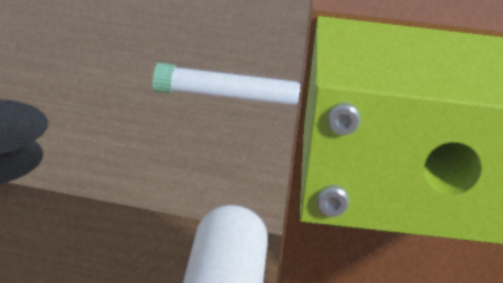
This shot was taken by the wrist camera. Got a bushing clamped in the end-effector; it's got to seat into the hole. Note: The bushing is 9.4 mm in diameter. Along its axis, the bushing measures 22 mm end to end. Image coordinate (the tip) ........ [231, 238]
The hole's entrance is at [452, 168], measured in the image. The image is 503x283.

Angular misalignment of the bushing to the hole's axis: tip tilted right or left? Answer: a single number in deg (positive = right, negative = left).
0

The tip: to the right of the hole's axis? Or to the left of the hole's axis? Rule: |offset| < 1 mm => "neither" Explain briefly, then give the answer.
Tip at [231, 238], hole at [452, 168]
Gap along the axis ≈ 38.7 mm
Pushed straight in, it lands at [254, 113]
Its miss has a component of 192.5 px left
Scale that way ≈ 5.53 px/mm
Offset = 192.5 / 5.53 = 34.8 mm
Answer: Left

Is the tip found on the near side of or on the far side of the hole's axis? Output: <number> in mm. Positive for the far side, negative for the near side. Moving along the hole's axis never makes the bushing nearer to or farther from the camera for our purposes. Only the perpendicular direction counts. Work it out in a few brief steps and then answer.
Tip at [231, 238], hole at [452, 168]
Gap along the axis ≈ 38.7 mm
Pushed straight in, it lands at [254, 113]
Its miss has a component of 70.0 px to the near side
Scale that way ≈ 5.12 px/mm
Offset = 70.0 / 5.12 = 13.7 mm
Answer: -13.7
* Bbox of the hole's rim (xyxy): [423, 141, 481, 195]
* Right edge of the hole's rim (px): [481, 166]
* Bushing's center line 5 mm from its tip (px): [227, 260]
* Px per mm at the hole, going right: 5.5
